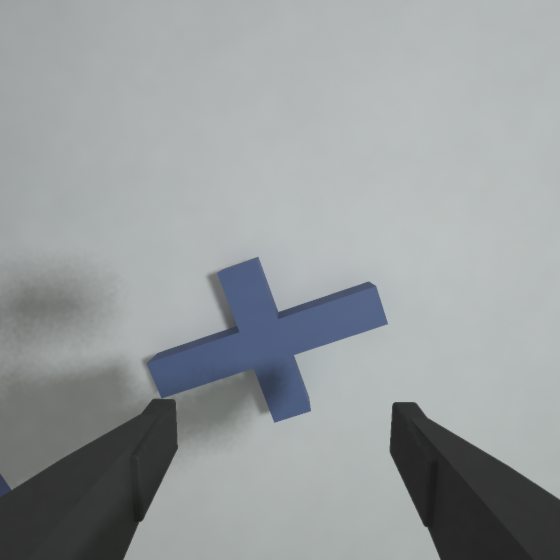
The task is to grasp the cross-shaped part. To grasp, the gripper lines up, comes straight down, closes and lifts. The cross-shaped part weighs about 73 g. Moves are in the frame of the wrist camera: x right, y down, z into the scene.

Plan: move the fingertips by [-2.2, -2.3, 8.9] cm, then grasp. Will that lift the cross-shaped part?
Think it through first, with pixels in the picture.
Open fingertips: [186, 324] and [306, 325]
Their height above the table: 0.3 cm
Way in: a finger hits the cross-shaped part at [309, 347].
Answer: No.
